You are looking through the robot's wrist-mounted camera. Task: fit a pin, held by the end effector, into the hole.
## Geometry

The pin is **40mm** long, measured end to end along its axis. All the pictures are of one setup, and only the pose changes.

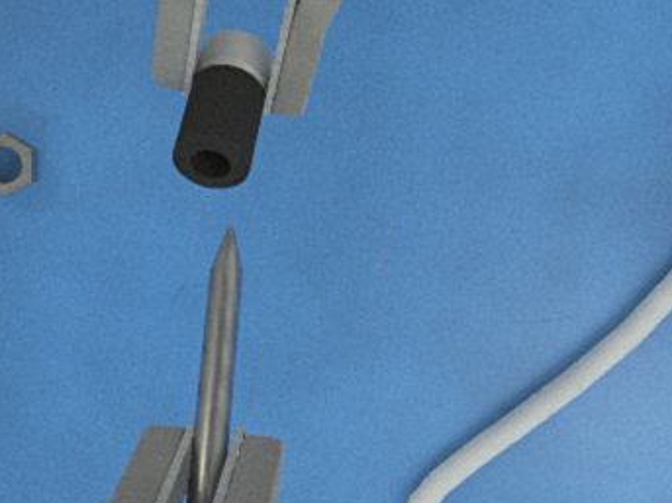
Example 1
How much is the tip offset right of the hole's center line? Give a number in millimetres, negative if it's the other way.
4.6
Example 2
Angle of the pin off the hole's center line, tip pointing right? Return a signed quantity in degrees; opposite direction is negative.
-6.4
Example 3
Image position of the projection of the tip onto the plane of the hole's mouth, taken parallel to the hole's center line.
(244, 165)

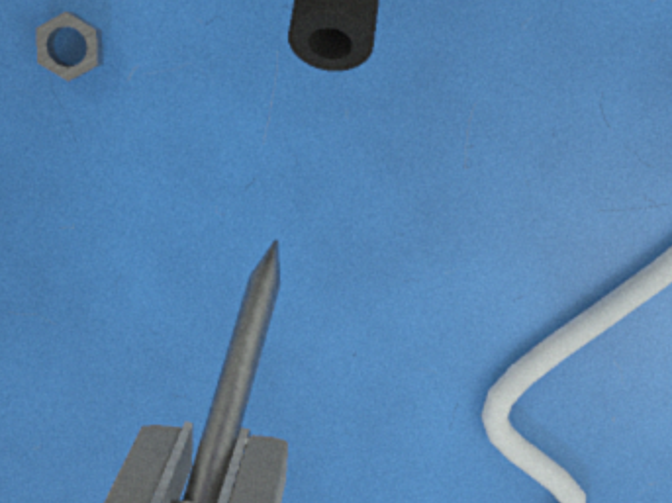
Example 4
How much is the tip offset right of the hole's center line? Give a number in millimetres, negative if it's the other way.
-3.1
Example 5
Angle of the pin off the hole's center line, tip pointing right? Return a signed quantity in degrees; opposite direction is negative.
5.7
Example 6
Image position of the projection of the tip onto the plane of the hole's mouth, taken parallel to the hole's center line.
(293, 136)

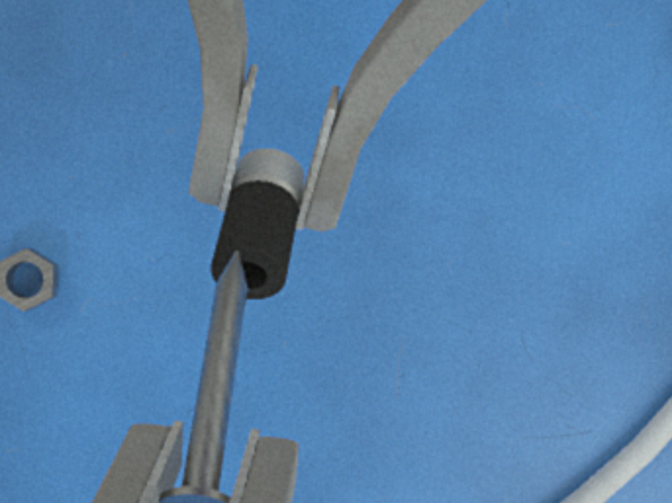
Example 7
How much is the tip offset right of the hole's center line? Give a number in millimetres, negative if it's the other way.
-2.3
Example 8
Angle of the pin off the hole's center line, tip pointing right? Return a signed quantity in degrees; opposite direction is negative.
-3.5
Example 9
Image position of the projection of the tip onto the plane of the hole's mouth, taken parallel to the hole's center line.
(238, 248)

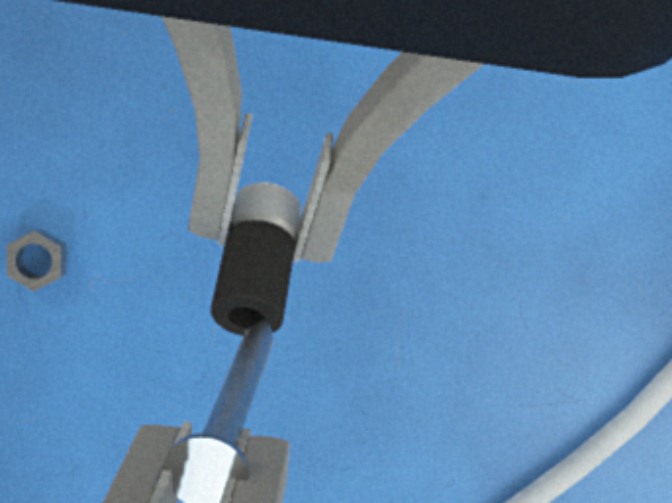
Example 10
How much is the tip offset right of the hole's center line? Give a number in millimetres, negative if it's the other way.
3.0
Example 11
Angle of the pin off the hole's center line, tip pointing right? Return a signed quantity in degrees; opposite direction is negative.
5.5
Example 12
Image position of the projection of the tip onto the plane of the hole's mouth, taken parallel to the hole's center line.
(266, 318)

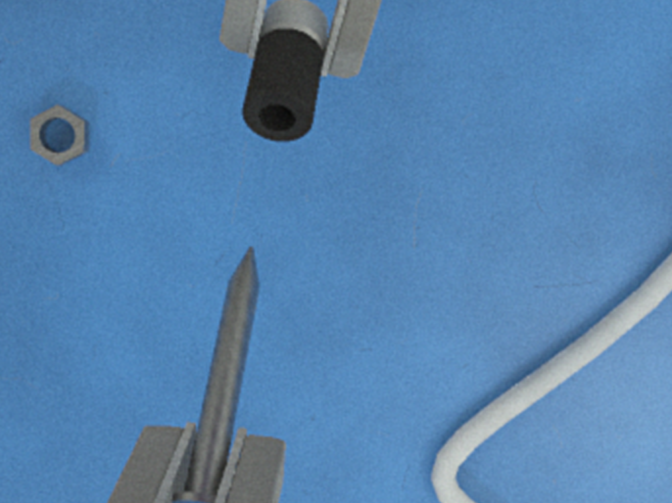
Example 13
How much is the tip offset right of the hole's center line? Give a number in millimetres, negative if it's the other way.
0.0
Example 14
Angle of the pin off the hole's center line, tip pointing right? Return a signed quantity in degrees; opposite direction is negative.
0.0
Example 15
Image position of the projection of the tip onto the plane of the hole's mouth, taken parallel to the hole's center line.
(277, 118)

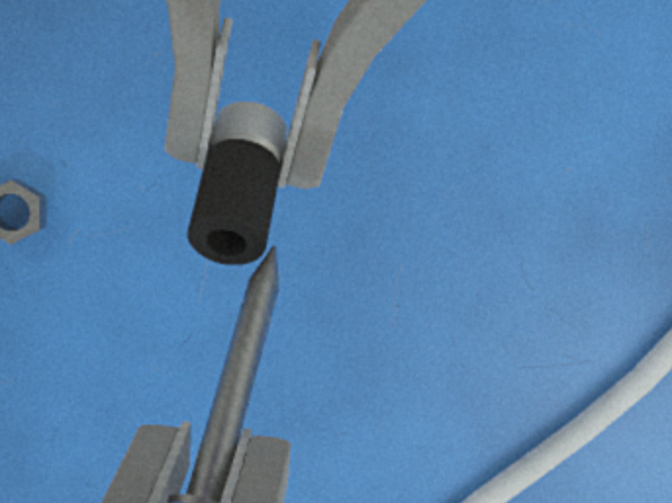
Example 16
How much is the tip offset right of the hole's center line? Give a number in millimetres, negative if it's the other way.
6.6
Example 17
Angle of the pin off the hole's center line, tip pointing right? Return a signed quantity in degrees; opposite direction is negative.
4.2
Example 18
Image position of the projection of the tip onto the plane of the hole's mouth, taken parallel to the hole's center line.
(274, 246)

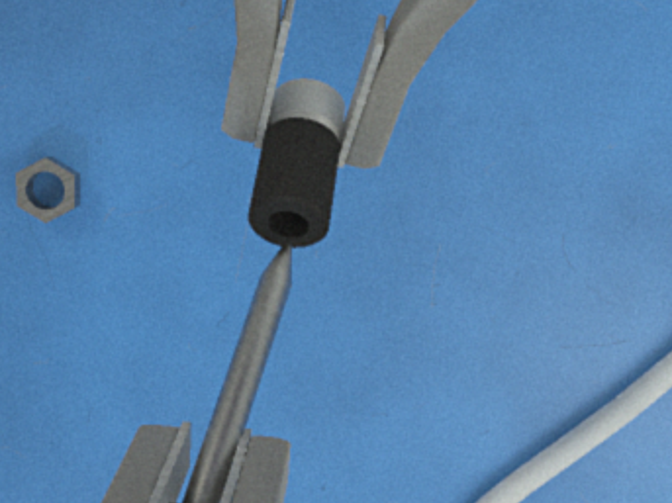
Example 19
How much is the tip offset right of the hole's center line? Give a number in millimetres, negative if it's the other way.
0.6
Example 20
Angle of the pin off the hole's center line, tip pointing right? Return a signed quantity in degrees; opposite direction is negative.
7.9
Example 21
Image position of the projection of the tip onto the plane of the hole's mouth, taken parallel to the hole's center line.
(291, 230)
